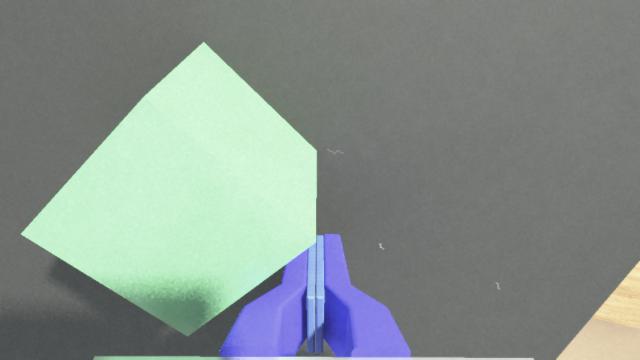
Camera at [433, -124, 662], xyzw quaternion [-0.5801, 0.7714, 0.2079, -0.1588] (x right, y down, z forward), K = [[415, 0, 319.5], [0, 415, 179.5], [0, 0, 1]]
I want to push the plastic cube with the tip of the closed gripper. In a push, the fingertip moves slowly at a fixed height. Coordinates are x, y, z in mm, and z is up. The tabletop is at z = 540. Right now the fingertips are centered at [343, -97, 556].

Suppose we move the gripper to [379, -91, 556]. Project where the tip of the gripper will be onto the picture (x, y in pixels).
[260, 175]

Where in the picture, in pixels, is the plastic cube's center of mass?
[195, 184]

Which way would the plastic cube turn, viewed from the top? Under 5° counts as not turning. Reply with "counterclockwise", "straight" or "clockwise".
counterclockwise
